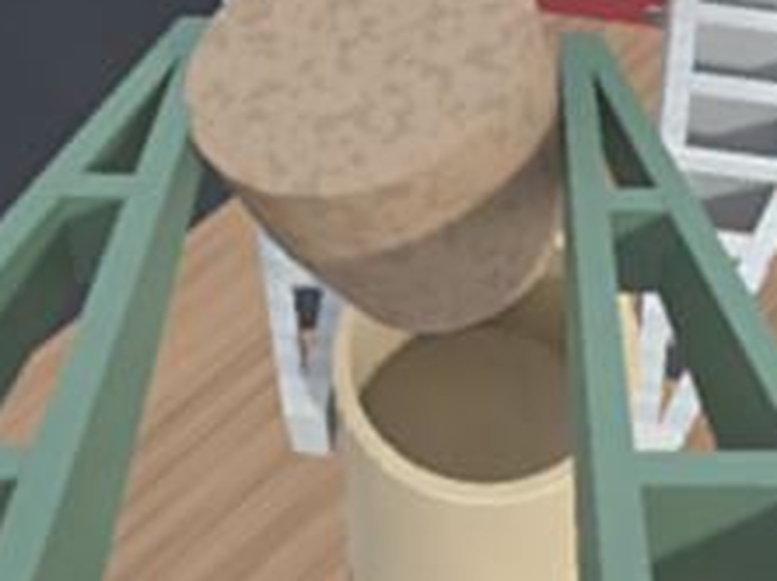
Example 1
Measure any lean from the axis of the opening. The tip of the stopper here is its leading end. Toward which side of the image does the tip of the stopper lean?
Right

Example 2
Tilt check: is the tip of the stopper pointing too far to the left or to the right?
right

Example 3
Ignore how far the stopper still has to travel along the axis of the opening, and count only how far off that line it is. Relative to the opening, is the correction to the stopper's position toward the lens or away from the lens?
Toward the lens

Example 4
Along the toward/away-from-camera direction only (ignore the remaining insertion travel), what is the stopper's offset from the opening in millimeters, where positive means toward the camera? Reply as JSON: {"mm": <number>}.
{"mm": -3}

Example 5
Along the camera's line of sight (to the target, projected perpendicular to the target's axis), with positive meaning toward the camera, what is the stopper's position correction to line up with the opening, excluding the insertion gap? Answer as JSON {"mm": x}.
{"mm": 3}

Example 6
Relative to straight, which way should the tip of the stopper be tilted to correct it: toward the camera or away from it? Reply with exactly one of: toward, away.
away

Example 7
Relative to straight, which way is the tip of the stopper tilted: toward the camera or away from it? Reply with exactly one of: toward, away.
toward

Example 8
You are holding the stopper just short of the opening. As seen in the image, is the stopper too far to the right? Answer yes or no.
No
